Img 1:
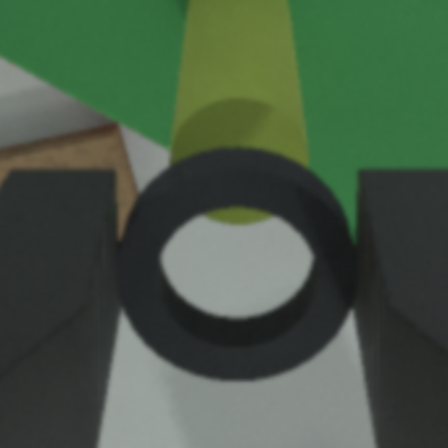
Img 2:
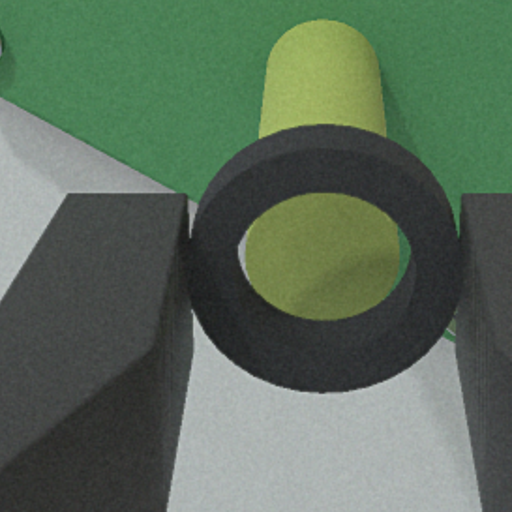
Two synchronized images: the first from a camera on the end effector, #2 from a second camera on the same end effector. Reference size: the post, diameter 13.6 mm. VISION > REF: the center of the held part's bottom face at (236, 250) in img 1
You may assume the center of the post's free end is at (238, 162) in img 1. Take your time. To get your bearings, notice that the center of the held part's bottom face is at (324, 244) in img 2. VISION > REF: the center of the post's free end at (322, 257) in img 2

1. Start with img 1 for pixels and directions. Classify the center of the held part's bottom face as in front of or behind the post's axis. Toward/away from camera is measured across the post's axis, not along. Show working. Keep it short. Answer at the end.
Img 1: leading end at (236, 250), post at (238, 162)
Img 2: leading end at (324, 244), post at (322, 257)
Let g be the gap along the axis, d the offset away from img 1's camera, and s the offset to the right in img 1
s ≈ -0.2 mm
In img 1 it looks 8.0 mm out along the axis: 0.44 g + 0.9 d = 8.0
In img 2 it looks -1.1 mm out along the axis: 0.49 g - 0.87 d = -1.1
Solving: g = 7.2 mm, d = 5.3 mm
So: behind
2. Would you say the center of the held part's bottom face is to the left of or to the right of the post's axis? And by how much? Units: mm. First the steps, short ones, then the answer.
Leading end at (236, 250), post at (238, 162)
Gap along the axis ≈ 7.3 mm
Pushed straight on, it lands at (236, 212)
Its miss has a component of 2.0 px to the left
Scale that way ≈ 10.21 px/mm
Offset = 2.0 / 10.21 = 0.2 mm
So: left, 0.2 mm
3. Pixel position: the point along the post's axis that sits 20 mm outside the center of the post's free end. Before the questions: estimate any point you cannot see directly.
(239, 273)
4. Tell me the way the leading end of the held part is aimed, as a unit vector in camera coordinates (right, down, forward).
[0.00, -0.32, 0.95]
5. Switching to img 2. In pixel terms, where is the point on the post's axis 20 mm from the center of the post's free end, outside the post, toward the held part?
(321, 393)
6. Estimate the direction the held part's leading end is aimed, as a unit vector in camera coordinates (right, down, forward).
[0.00, -0.32, 0.95]
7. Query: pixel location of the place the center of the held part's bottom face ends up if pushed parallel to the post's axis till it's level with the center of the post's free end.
(324, 202)
